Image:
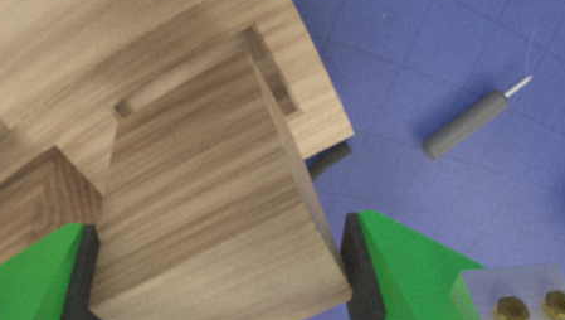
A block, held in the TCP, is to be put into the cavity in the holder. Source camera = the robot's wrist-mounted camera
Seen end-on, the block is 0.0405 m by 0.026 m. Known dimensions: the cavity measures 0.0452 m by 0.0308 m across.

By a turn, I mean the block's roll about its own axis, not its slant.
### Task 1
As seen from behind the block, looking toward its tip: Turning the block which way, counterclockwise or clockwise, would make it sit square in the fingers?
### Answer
Clockwise

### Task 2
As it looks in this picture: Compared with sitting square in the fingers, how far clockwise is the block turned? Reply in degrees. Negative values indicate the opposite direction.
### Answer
-27

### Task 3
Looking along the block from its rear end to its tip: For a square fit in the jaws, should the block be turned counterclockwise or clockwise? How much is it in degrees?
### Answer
Clockwise, 27°

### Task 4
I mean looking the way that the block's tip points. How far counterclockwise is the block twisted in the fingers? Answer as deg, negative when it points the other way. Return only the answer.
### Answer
27
